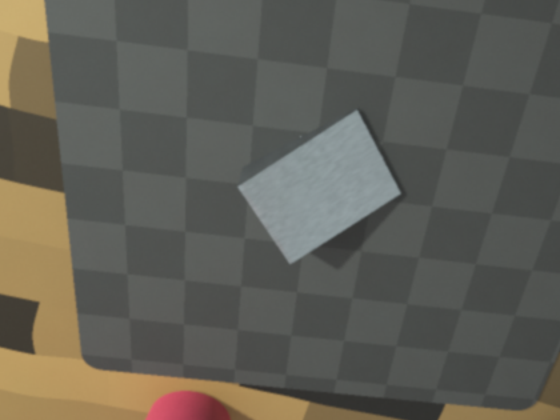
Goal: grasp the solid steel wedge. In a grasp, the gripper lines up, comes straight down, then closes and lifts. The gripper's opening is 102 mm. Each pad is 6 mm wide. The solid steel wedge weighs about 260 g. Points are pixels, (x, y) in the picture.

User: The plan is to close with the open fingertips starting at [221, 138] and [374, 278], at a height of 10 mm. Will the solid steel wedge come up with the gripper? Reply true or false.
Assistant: true
